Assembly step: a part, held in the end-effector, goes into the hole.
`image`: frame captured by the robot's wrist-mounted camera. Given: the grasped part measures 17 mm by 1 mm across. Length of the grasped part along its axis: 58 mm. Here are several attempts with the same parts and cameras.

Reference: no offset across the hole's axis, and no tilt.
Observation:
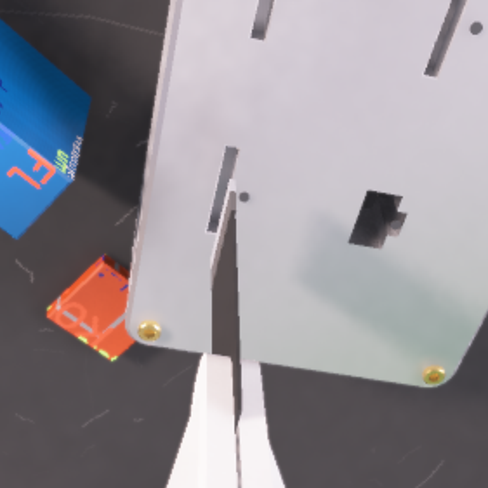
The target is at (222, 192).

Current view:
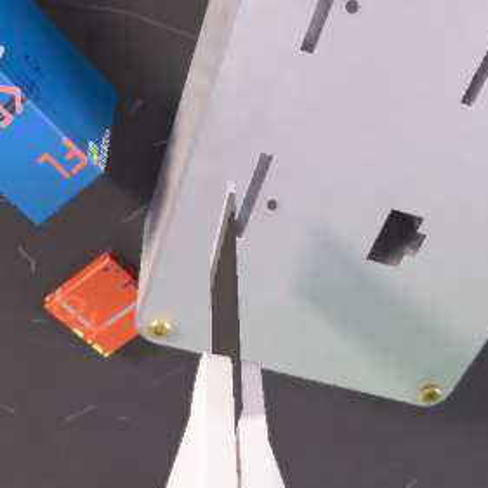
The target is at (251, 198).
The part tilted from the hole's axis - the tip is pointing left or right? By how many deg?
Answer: 0.0°
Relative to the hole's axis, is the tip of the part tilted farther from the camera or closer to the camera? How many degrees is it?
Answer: 0.0°
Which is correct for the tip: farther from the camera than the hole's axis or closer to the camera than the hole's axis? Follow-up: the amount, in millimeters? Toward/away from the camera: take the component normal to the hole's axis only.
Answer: closer, 1.7 mm

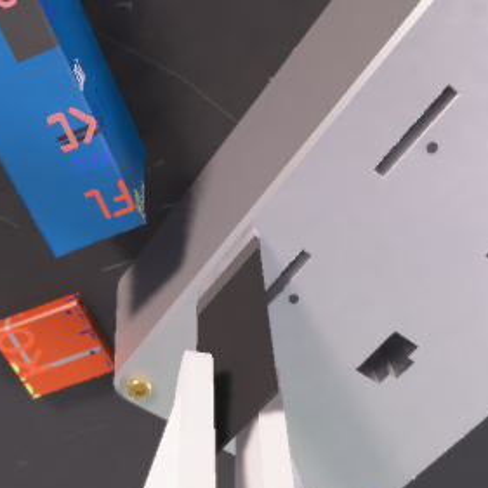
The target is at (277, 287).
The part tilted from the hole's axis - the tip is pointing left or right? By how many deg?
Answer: right, 1.9°
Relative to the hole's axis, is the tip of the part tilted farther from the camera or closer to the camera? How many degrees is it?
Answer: farther, 7.6°
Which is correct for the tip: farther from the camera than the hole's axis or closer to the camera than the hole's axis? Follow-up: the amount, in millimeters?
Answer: closer, 8.9 mm

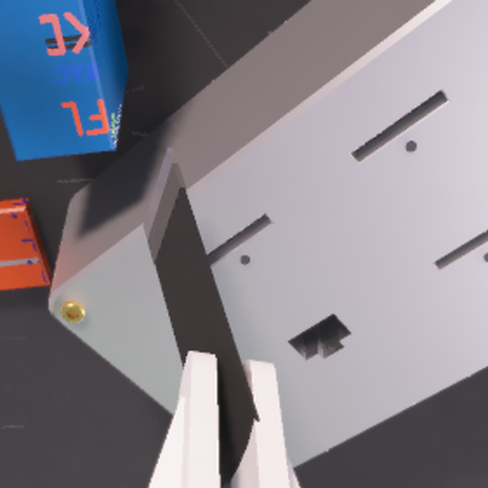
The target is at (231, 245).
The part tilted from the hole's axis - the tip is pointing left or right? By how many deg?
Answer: left, 13.6°
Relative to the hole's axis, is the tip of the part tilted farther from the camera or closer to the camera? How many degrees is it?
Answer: closer, 9.9°
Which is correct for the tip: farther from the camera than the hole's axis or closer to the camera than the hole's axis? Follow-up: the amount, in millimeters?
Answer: closer, 17.3 mm

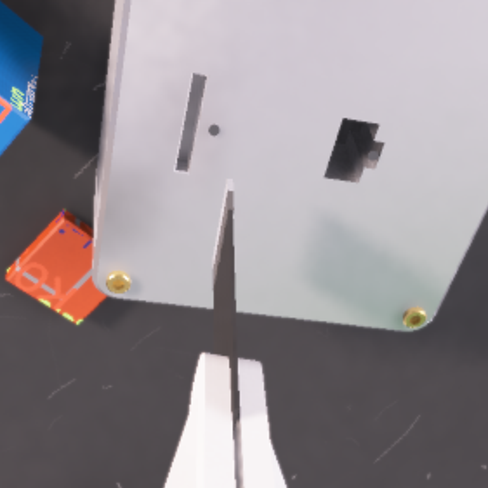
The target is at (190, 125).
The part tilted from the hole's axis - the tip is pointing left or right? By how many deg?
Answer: right, 4.0°
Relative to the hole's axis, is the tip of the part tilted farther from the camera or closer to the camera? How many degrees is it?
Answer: farther, 1.3°
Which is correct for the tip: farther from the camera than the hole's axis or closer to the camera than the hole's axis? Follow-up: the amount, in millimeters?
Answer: farther, 13.2 mm

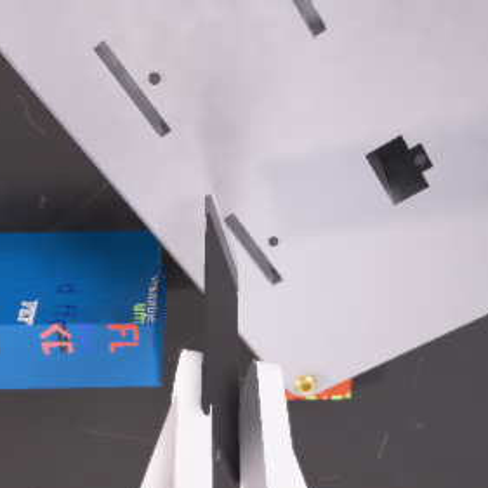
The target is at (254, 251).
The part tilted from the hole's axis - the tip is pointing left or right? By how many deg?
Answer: right, 0.4°
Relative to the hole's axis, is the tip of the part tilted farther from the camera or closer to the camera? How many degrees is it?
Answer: farther, 1.2°
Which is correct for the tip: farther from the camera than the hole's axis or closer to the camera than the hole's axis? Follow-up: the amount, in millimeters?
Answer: closer, 9.4 mm

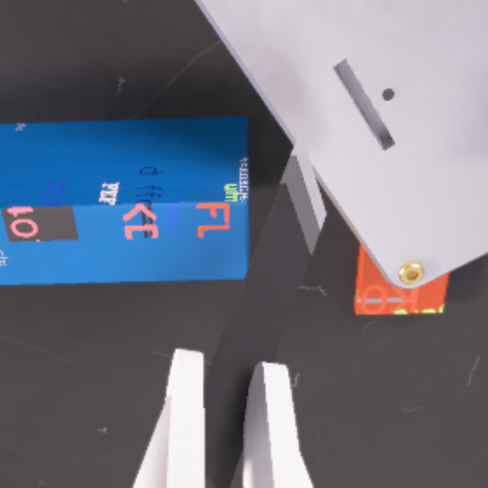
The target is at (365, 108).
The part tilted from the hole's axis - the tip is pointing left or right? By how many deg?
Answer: right, 20.7°
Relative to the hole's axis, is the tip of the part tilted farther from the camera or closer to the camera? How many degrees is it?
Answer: closer, 12.3°
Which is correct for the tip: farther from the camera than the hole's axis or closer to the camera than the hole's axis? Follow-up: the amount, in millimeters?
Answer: farther, 3.7 mm

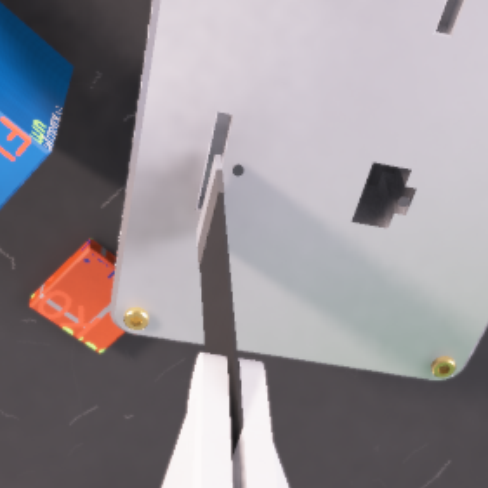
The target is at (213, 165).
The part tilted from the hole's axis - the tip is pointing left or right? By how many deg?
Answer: left, 2.8°
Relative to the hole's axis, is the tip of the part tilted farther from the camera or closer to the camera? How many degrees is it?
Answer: closer, 7.7°
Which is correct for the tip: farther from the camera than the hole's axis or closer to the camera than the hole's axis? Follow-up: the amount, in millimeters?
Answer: farther, 5.1 mm
